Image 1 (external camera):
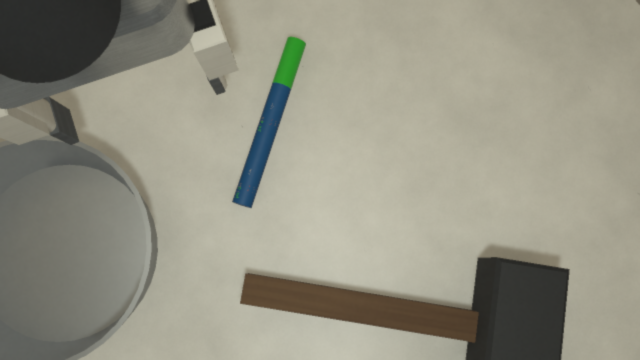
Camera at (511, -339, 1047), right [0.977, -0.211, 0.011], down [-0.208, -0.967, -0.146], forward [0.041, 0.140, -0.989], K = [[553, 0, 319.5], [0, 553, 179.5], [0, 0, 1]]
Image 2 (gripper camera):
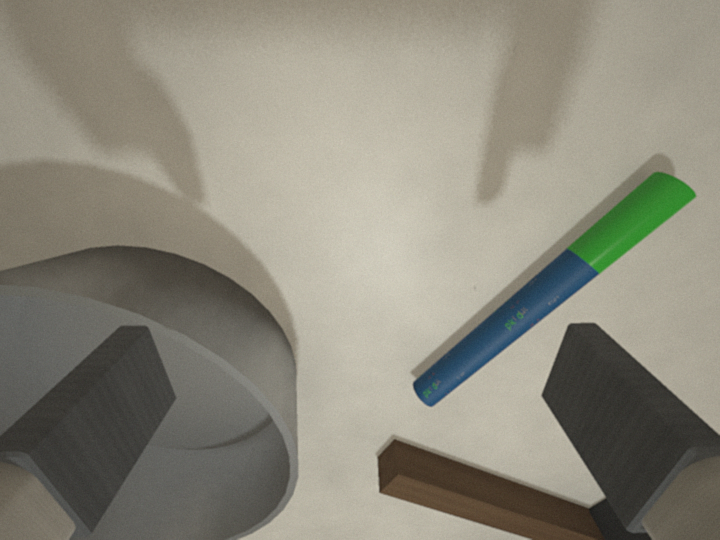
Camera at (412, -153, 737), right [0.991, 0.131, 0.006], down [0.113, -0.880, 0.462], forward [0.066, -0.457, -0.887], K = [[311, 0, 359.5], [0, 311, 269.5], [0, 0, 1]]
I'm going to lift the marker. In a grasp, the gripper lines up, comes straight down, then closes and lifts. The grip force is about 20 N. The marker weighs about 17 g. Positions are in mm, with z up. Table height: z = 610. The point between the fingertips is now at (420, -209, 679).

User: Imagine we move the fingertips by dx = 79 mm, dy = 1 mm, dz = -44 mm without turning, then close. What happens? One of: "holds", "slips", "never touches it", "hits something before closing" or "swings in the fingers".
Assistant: never touches it

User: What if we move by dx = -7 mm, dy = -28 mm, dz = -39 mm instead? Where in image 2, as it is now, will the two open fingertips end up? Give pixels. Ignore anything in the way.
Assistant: (210, 343) and (452, 342)

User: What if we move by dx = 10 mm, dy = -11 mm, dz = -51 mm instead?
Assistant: (262, 296) and (496, 295)

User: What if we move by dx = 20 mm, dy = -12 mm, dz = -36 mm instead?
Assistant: (278, 322) and (536, 321)

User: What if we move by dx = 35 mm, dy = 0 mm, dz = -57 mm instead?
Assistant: (326, 273) and (557, 271)

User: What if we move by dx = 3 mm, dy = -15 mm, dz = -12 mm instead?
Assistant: (204, 373) and (520, 371)
